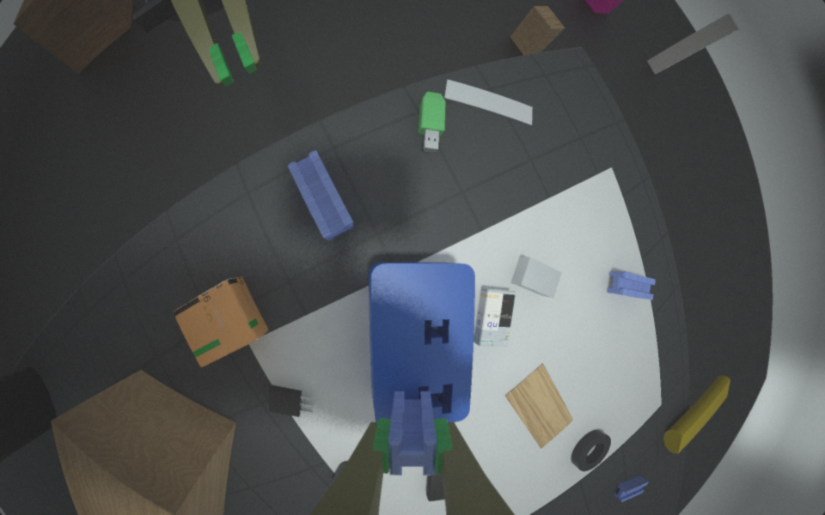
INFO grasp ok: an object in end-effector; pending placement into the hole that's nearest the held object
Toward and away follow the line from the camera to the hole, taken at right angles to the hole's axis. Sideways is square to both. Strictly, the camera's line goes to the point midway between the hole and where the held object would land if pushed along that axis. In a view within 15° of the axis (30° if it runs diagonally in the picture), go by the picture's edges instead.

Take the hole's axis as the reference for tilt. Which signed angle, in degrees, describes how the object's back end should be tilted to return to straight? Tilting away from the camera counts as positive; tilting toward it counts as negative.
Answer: +4°

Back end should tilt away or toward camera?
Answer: away

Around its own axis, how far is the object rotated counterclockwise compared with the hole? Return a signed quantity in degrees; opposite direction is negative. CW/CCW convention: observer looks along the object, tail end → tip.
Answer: 0

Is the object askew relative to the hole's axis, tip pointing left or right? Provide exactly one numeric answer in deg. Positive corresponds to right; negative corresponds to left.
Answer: 9

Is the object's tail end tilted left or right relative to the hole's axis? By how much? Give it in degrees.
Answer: 9 degrees left

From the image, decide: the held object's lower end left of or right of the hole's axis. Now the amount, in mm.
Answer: 12 mm left

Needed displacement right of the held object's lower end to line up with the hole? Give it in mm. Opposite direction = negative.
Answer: 12
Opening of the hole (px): (435, 400)
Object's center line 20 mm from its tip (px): (412, 425)
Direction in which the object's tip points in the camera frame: [0.00, 0.00, 1.00]
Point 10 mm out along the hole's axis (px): (440, 409)
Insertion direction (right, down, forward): [-0.18, 0.00, 0.98]
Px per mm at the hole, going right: 1.9
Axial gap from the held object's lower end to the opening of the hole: 1 mm
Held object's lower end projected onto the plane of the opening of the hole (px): (411, 403)
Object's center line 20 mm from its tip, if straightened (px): (420, 425)
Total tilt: 10 degrees
